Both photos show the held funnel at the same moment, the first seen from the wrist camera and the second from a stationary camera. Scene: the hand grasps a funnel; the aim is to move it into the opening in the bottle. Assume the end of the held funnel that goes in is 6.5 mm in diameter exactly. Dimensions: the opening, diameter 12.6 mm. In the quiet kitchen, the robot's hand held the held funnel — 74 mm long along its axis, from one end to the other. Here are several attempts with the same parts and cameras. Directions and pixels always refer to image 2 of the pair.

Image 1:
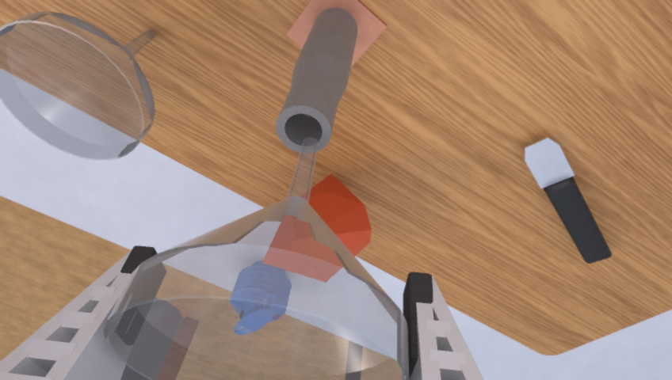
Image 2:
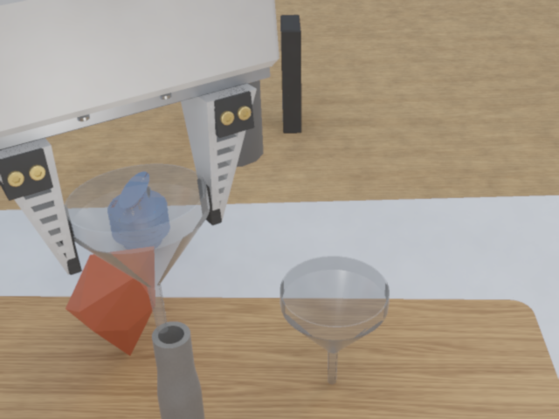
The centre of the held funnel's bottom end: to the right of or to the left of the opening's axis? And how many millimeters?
3.6 mm left

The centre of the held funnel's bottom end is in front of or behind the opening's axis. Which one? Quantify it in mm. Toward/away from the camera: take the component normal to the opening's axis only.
3.1 mm behind
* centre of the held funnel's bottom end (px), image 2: (162, 329)
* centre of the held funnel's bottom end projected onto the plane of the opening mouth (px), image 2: (162, 331)

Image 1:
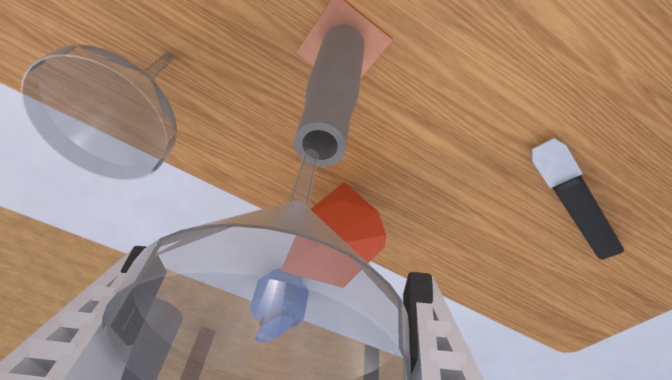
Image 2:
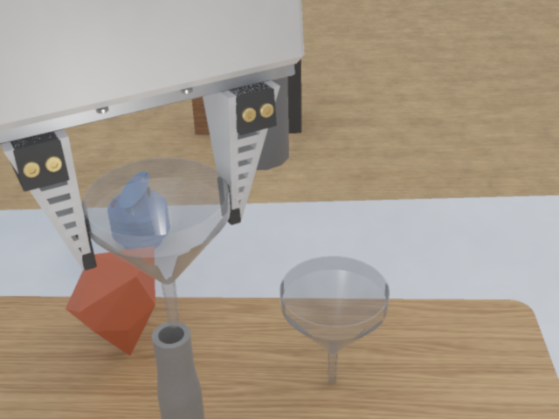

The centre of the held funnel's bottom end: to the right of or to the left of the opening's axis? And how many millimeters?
2.1 mm right

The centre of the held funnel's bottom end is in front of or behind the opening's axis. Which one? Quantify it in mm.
1.4 mm behind
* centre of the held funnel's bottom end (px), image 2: (174, 324)
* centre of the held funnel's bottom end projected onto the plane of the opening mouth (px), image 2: (175, 332)

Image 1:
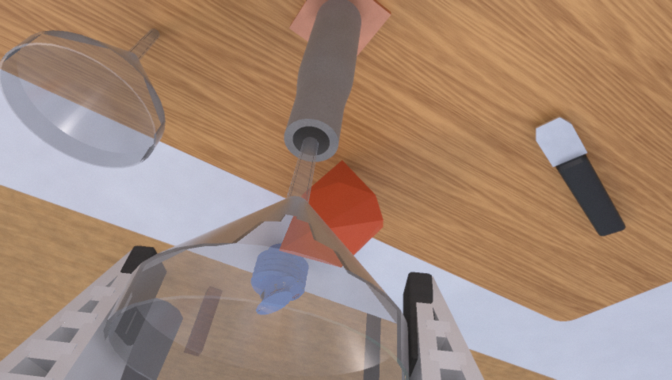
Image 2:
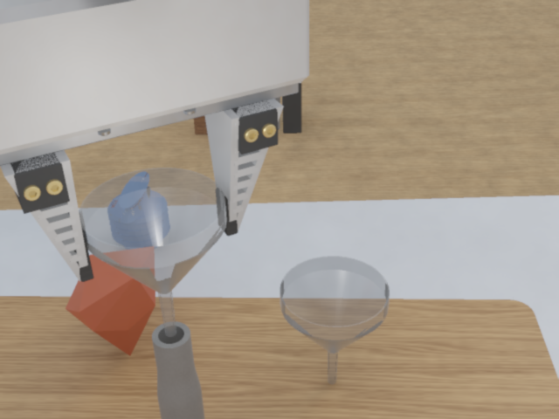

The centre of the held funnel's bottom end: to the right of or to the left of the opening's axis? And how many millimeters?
0.0 mm

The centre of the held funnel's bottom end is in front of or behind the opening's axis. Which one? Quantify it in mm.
0.0 mm
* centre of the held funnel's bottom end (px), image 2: (170, 333)
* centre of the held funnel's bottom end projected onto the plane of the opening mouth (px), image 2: (171, 334)
